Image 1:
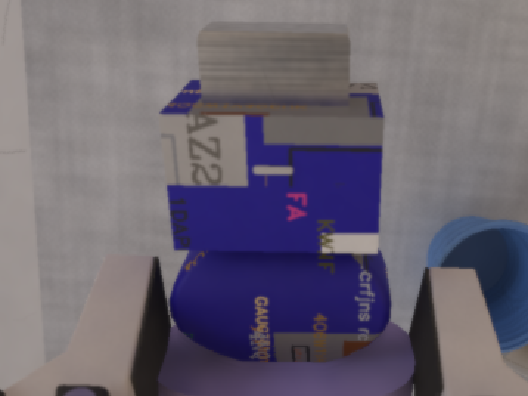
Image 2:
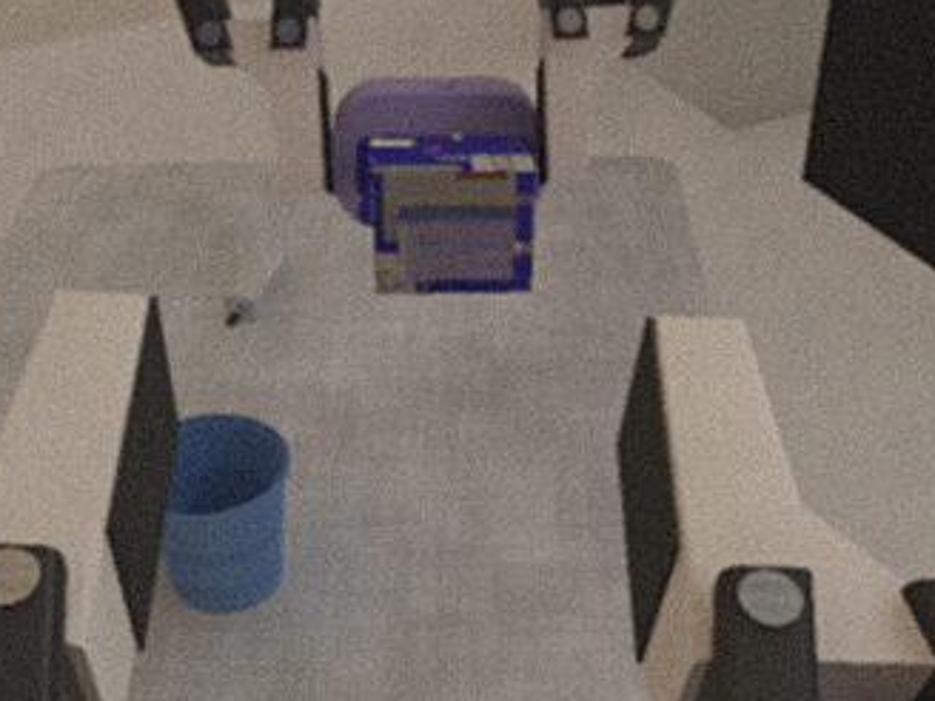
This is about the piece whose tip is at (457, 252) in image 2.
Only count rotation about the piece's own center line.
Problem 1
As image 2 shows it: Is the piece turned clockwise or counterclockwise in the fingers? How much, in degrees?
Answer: 2.5° clockwise
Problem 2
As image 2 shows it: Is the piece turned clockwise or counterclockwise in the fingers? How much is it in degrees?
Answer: 2.5° clockwise
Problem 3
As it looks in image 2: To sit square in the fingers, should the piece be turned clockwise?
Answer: no
